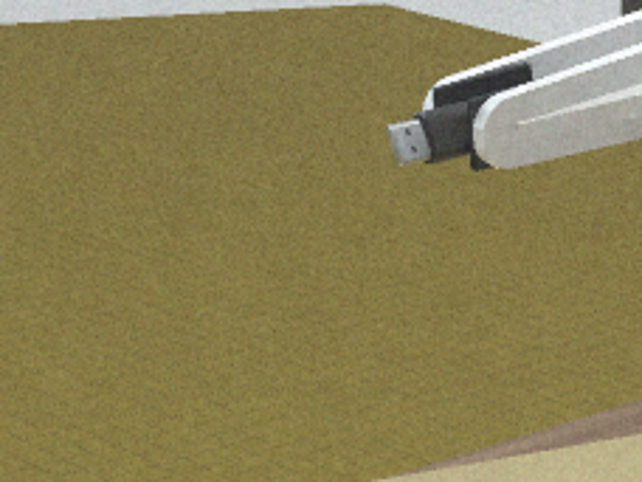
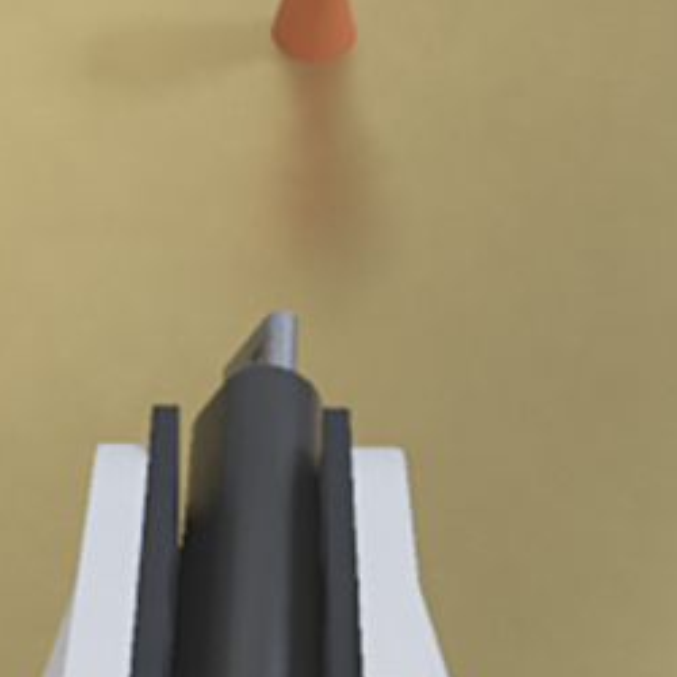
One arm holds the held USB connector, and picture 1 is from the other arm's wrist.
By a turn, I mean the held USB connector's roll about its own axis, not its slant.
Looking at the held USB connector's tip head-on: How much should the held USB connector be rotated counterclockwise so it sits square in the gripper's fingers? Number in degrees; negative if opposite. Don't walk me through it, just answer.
-31
